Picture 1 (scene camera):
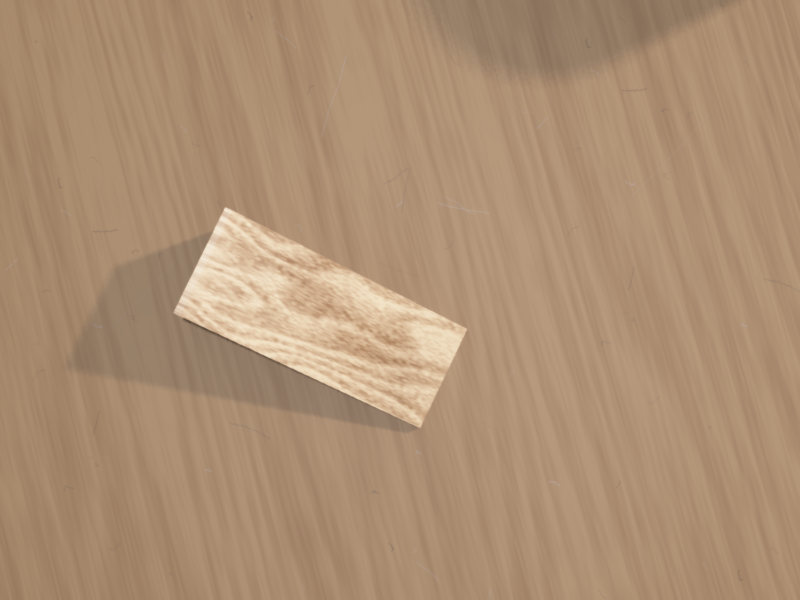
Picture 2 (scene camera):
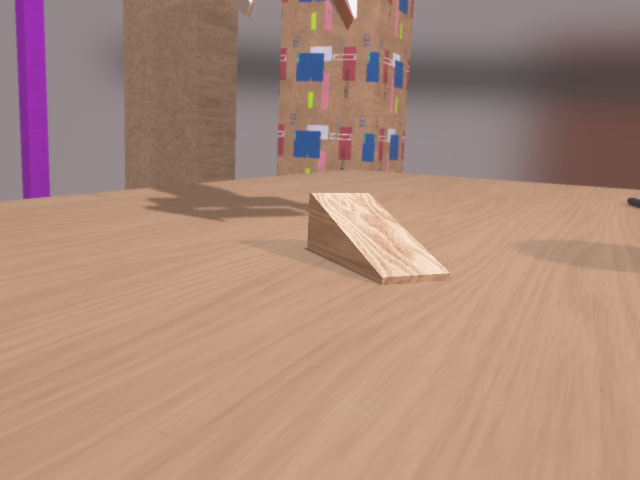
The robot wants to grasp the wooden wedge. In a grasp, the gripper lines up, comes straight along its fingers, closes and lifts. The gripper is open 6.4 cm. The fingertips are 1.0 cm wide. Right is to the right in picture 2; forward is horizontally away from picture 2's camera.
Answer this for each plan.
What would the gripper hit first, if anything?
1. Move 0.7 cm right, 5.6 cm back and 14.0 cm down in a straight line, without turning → The table
